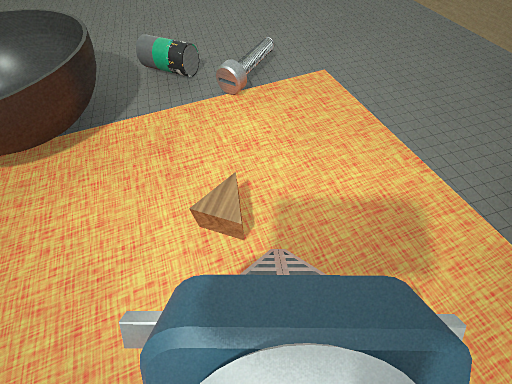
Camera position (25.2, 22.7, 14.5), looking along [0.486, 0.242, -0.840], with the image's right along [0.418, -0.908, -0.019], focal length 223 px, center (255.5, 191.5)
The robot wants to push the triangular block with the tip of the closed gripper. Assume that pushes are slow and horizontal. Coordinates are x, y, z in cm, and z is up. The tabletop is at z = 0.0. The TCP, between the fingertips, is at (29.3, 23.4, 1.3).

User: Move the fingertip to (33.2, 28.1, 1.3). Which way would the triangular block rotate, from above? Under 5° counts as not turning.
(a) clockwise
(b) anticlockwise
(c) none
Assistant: b

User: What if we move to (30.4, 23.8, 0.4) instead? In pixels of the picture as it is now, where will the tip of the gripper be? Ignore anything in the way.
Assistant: (277, 242)

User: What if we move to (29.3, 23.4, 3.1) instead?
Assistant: (280, 244)
